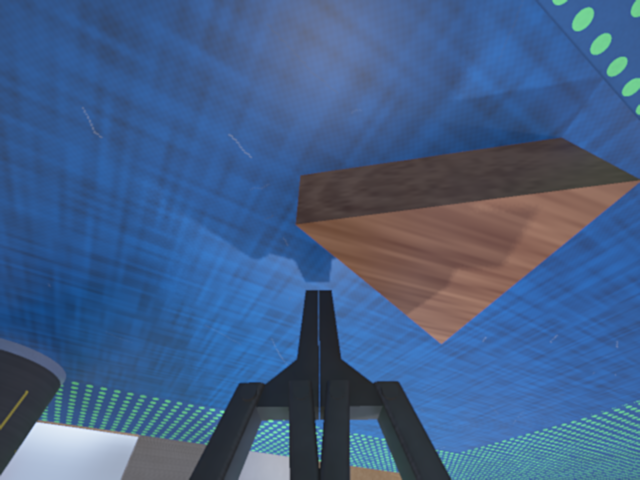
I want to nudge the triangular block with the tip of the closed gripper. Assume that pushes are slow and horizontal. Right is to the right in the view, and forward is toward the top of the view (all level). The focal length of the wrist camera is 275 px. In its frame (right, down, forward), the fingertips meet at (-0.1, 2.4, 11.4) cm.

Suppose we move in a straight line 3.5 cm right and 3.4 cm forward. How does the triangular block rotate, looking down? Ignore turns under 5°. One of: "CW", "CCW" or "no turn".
no turn

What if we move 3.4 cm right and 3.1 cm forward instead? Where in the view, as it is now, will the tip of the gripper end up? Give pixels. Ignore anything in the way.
(418, 240)

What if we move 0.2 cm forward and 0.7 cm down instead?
(318, 281)
